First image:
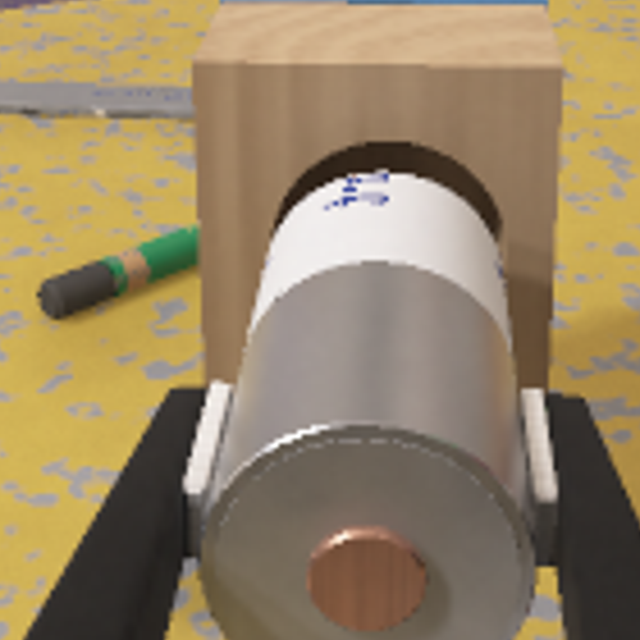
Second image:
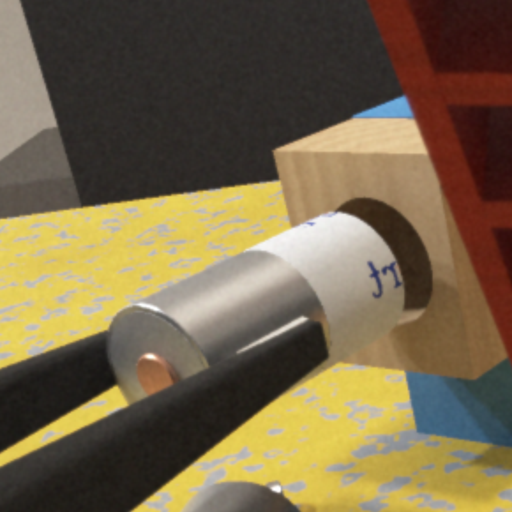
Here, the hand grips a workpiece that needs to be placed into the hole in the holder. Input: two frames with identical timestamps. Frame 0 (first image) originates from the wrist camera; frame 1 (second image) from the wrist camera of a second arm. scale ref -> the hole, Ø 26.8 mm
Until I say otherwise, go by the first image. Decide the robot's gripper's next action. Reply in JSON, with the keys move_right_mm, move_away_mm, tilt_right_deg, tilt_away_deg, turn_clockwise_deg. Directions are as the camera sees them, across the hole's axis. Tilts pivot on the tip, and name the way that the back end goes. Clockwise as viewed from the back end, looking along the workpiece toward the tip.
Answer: {"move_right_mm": 0.3, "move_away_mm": -0.1, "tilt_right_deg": 0, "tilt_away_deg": 0, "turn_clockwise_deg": 0}
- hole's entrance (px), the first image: (388, 250)
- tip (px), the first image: (383, 281)
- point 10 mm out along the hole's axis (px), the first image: (386, 290)
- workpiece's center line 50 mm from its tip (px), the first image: (366, 573)
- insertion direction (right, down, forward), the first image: [0.04, -0.32, 0.95]
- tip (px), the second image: (352, 276)
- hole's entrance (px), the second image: (378, 262)
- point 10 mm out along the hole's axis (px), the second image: (346, 279)
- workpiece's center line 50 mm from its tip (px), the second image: (161, 377)
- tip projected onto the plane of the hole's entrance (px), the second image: (377, 263)
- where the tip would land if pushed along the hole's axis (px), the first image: (385, 251)
